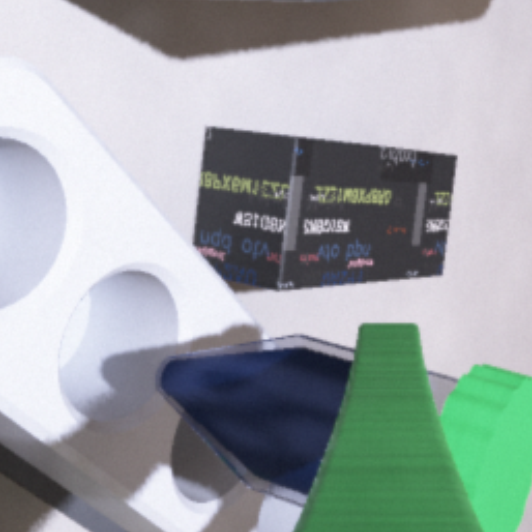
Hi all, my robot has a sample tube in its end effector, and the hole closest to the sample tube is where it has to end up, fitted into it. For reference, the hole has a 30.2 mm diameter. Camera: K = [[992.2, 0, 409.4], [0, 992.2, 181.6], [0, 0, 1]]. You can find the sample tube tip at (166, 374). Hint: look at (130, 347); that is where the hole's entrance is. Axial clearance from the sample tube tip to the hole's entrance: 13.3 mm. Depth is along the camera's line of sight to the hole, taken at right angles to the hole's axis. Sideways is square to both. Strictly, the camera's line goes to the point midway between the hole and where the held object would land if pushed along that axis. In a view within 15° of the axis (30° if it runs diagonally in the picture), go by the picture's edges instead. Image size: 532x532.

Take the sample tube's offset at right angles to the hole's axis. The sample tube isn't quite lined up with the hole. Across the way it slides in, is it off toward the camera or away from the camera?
toward

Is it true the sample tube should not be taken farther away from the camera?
No

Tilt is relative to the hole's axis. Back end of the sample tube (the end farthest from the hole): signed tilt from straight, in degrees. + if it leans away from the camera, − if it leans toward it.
9°
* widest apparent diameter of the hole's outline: 158 px
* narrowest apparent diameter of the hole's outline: 110 px
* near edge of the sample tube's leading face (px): (156, 371)
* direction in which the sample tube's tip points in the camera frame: [-0.90, -0.18, 0.40]
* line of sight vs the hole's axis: 45°
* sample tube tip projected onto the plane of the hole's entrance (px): (118, 359)
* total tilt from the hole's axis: 9°
